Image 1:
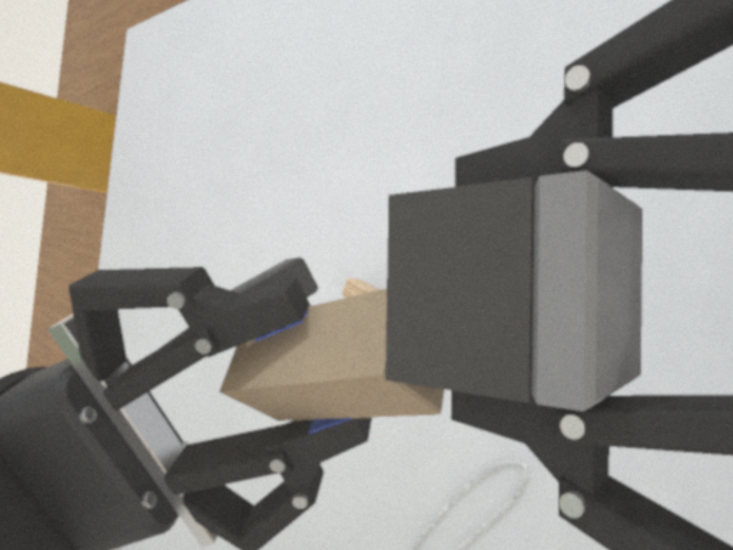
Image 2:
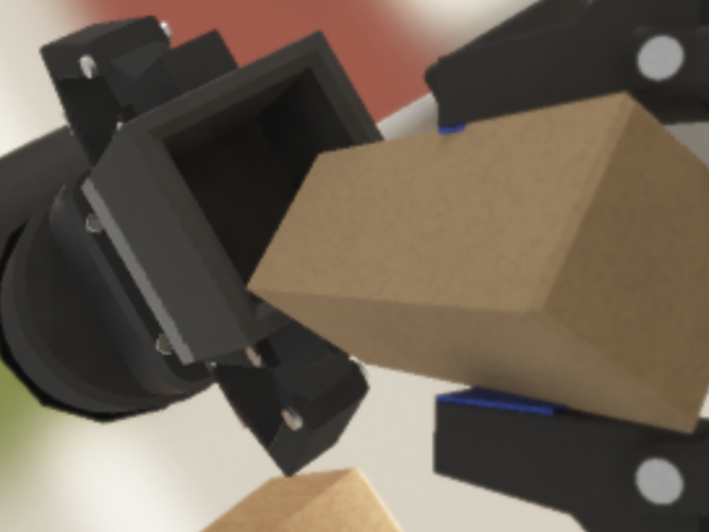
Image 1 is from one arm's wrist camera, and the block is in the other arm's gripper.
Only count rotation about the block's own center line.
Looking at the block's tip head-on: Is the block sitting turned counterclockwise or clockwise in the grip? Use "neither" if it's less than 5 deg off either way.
Counterclockwise
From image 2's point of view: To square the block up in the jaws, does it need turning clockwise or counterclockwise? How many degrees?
30 deg counterclockwise
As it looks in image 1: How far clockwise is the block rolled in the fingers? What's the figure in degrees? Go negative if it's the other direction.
-30
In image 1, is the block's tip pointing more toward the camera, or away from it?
Toward
